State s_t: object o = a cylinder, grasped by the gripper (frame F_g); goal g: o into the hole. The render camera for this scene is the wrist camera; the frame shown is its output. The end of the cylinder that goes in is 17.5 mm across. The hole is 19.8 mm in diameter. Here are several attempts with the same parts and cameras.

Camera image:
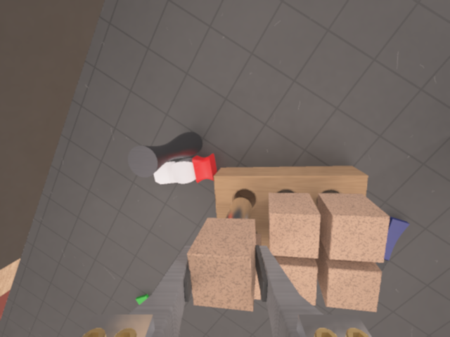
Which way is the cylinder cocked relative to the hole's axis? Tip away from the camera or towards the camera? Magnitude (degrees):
0°

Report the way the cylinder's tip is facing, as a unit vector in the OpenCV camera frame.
[0.19, -0.25, 0.95]

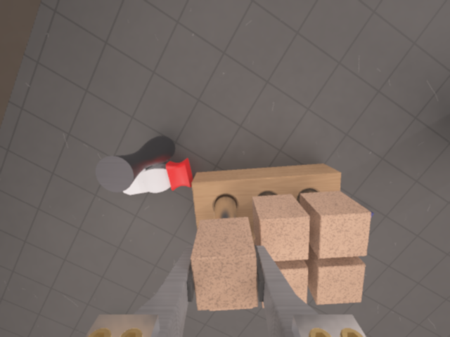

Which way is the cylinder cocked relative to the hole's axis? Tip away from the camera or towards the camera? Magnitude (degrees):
0°

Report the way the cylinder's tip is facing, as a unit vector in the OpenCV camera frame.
[0.00, -0.26, 0.97]

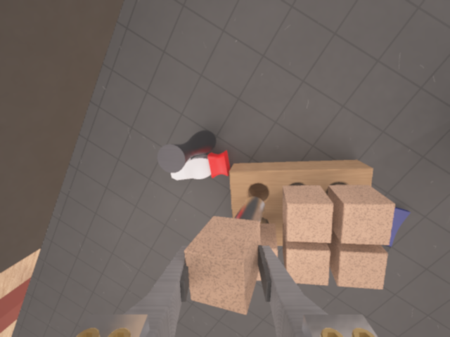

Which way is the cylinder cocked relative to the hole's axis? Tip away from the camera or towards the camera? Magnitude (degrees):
Towards, 1°

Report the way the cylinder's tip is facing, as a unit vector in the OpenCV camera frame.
[0.34, -0.27, 0.90]

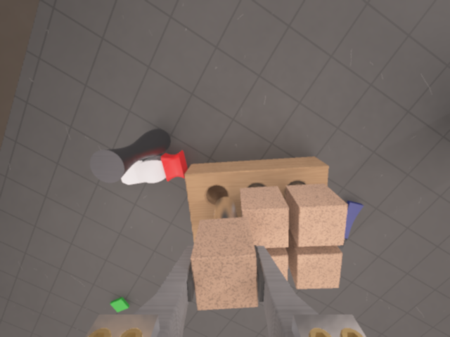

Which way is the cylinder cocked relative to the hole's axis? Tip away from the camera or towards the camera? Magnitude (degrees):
Away, 3°

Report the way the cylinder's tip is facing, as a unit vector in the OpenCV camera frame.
[0.00, -0.26, 0.97]

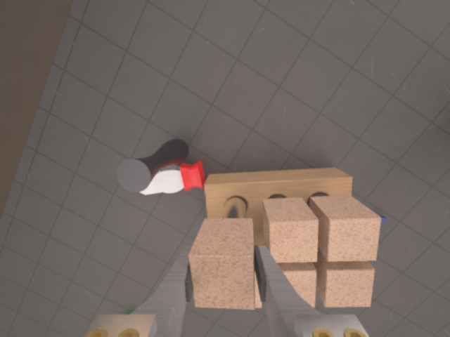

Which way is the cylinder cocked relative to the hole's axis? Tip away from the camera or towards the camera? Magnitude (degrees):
0°

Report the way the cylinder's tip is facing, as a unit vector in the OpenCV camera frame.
[0.11, -0.25, 0.96]

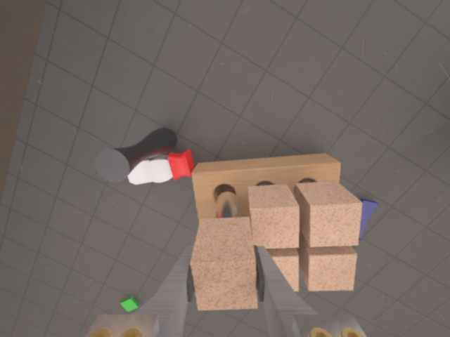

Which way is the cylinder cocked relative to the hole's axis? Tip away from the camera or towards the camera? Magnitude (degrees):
Towards, 1°

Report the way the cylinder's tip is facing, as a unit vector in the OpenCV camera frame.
[0.02, -0.34, 0.94]

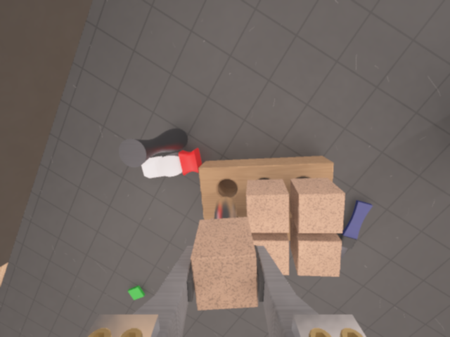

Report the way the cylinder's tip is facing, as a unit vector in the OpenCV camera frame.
[0.00, -0.26, 0.97]

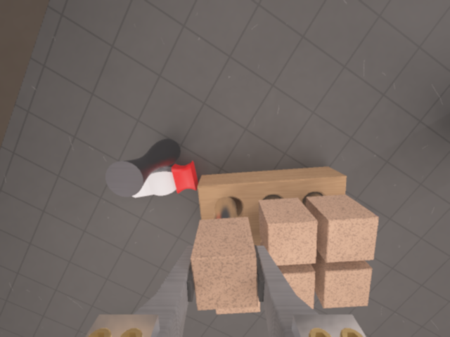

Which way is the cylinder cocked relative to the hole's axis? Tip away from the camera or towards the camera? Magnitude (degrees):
0°

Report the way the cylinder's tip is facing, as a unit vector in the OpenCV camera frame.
[0.00, -0.26, 0.97]
